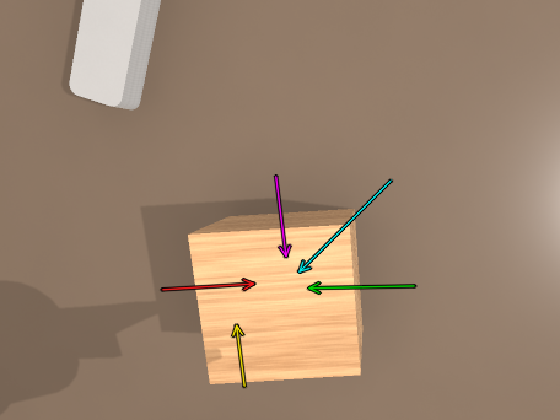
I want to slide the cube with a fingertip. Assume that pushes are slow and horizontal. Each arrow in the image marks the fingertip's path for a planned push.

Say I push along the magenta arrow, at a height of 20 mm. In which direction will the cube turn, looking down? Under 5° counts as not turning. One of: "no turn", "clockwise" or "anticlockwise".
no turn

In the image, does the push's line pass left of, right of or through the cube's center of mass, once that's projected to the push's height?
Through it

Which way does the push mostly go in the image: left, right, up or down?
down
